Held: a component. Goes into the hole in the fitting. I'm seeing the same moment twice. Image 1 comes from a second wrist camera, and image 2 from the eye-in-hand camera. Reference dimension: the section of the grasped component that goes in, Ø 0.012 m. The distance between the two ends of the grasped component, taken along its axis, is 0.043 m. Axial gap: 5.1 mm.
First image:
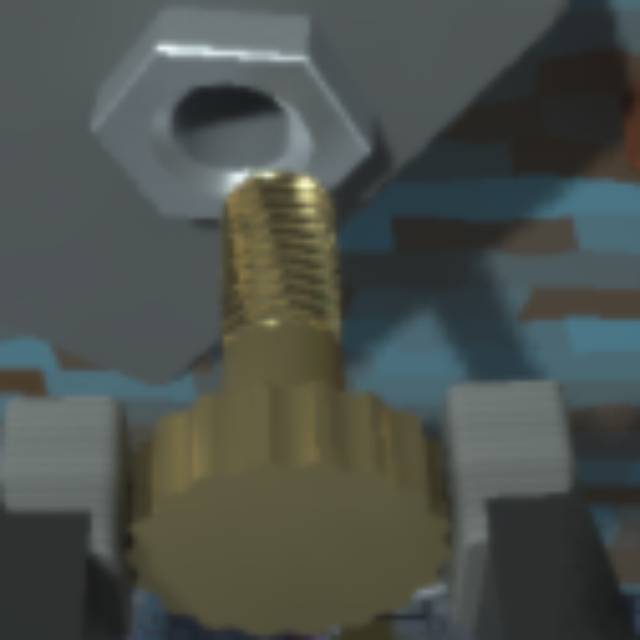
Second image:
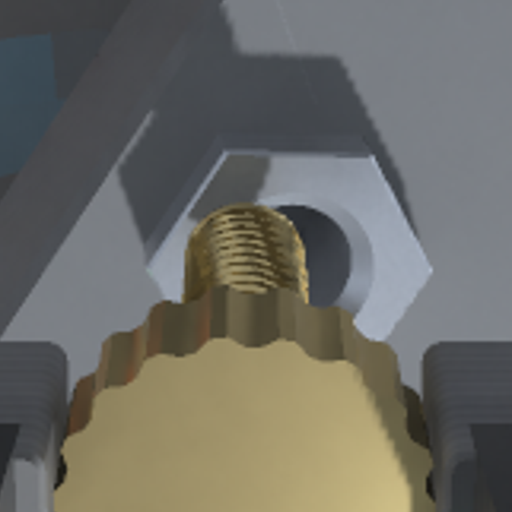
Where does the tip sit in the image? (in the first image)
(277, 207)
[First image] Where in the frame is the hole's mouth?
(229, 143)
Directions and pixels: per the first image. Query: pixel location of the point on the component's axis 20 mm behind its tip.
(282, 355)
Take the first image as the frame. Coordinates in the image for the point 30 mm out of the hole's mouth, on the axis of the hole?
(198, 376)
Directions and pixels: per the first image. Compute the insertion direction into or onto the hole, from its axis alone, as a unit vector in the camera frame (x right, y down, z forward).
[0.09, -0.75, 0.65]
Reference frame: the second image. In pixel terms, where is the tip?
(245, 254)
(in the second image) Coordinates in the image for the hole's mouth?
(291, 271)
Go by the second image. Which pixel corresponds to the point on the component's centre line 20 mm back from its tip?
(245, 354)
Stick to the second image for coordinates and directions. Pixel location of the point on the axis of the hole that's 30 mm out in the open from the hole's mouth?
(337, 408)
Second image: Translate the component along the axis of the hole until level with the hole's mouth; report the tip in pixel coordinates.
(240, 235)
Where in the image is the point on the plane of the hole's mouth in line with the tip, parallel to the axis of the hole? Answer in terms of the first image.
(281, 172)
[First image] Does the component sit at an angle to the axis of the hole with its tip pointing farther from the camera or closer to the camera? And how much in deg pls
4 deg farther
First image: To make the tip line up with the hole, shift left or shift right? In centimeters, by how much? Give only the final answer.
0.6 cm left
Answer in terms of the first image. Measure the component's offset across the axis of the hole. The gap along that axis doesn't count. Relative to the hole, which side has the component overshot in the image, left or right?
Right
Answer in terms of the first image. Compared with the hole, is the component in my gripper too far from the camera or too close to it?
It's too far from the camera.
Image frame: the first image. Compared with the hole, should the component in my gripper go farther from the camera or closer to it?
It should go closer to the camera.
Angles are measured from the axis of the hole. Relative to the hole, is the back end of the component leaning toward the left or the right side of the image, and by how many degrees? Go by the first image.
Toward the right side, 5 degrees
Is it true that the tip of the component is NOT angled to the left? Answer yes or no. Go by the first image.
no
